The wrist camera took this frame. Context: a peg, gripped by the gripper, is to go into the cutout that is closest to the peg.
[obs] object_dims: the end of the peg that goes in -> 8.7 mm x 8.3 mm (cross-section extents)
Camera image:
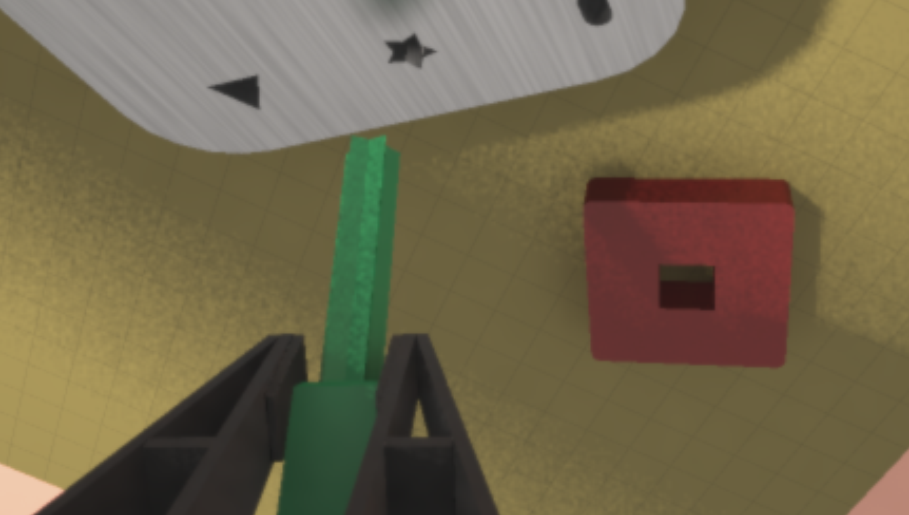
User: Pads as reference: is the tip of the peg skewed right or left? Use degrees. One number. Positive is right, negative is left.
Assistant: -1

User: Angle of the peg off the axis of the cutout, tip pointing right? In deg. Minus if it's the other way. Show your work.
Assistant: Tip at [372, 148]
50 mm back along its center line: [339, 473]
If it were straight, that would be at [335, 474]
The difference has a component of 3.8 px right
At about 8.0 px/mm, that's 3.8 / 8.0 = 0.5 mm
Its rear end leans asin(0.5 / 50) = 1° that way, so its tip points left
Answer: -1

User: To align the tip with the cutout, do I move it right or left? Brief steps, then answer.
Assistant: Tip at [372, 148], cutout at [409, 51]
Gap along the axis ≈ 15.8 mm
Pushed straight in, it lands at [380, 70]
Its miss has a component of 26.3 px left
Scale that way ≈ 6.07 px/mm
Offset = 26.3 / 6.07 = 4.3 mm
Answer: right

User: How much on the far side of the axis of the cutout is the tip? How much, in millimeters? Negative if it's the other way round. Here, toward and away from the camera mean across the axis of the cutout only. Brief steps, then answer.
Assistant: Tip at [372, 148], cutout at [409, 51]
Gap along the axis ≈ 15.8 mm
Pushed straight in, it lands at [380, 70]
Its miss has a component of 22.1 px farther from the camera
Scale that way ≈ 3.8 px/mm
Offset = 22.1 / 3.8 = 5.8 mm
Answer: 5.8

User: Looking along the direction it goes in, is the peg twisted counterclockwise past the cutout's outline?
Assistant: No.
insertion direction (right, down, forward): [-0.01, -0.80, 0.60]
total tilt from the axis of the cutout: 1 deg
